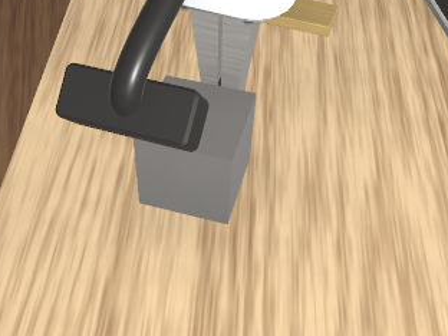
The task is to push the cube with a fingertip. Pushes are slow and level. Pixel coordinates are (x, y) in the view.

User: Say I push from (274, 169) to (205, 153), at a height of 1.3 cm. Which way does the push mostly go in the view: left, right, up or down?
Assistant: left

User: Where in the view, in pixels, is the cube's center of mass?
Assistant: (196, 149)

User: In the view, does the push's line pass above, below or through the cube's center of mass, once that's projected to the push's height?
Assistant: Above it

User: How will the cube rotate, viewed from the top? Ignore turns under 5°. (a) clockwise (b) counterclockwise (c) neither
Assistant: b
